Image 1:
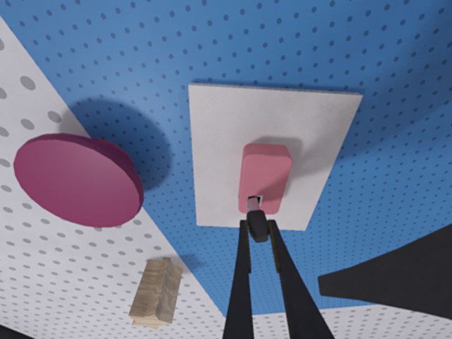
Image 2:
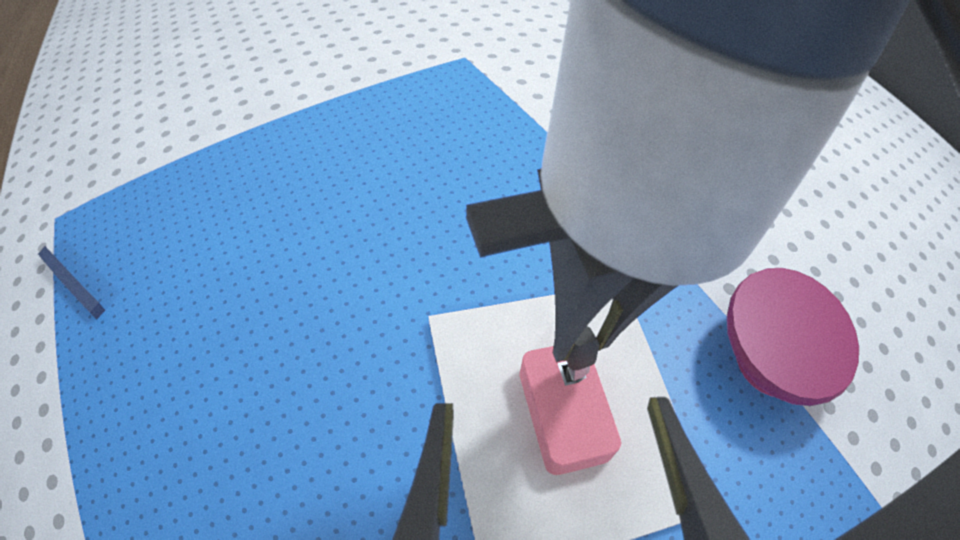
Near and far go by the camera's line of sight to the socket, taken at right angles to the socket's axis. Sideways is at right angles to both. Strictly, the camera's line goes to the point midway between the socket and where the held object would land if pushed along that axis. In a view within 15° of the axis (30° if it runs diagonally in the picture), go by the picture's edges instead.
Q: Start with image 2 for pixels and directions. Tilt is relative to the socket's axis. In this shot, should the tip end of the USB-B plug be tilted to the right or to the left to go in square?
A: It should be tilted to the left.

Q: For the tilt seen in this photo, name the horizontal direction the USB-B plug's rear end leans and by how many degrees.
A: Left, 6°

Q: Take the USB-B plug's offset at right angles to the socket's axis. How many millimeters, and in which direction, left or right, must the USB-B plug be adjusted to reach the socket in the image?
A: 2.0 mm, left

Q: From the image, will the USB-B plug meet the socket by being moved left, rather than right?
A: Yes

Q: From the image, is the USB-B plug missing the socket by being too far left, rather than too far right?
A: No

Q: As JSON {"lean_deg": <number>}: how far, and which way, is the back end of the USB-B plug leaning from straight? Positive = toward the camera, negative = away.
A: {"lean_deg": 4}

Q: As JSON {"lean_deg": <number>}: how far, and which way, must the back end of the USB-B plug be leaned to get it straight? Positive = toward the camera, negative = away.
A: {"lean_deg": -4}

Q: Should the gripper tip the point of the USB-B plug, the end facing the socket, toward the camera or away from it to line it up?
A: Toward the camera

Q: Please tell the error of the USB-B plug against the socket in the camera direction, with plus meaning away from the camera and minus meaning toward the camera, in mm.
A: +1.2 mm

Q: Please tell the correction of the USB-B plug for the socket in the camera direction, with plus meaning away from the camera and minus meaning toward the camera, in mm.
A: -1.2 mm
